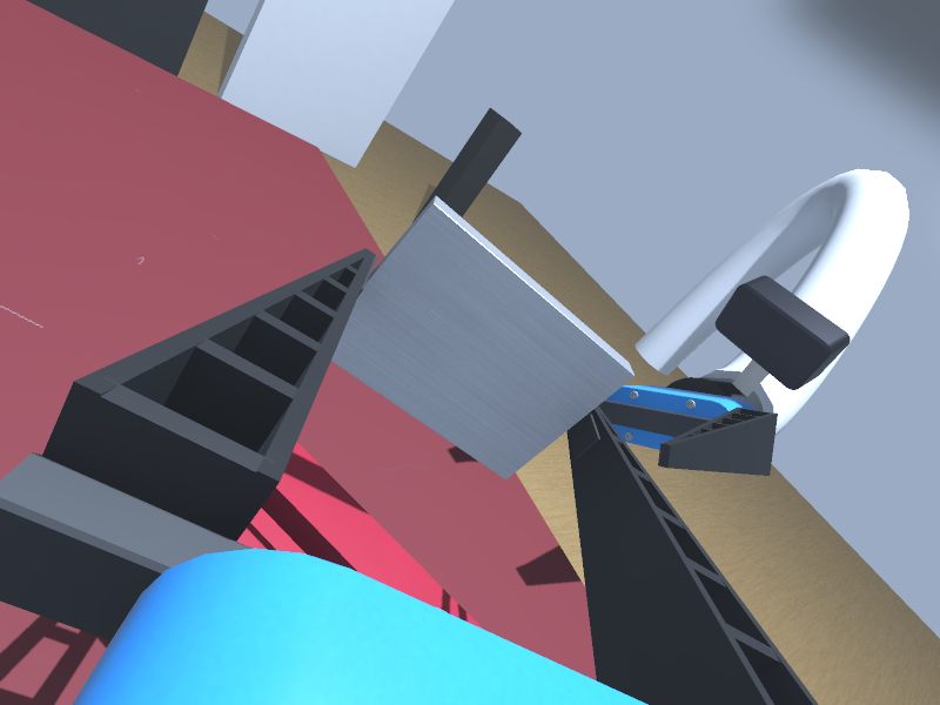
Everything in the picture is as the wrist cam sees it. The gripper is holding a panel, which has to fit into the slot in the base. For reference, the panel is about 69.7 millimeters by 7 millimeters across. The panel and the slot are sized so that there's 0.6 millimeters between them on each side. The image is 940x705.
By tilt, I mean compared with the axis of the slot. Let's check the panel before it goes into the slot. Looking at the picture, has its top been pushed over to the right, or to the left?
Right
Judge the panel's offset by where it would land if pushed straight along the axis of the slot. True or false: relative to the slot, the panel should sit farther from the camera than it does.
False
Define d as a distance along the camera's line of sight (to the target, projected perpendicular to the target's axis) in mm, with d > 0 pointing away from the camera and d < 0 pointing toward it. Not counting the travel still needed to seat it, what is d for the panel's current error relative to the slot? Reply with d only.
27.7
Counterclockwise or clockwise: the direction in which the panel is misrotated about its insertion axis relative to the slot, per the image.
counterclockwise
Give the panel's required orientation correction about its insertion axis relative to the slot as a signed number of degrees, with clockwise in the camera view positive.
26°
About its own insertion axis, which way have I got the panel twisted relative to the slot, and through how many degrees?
Counterclockwise, through 26 degrees.
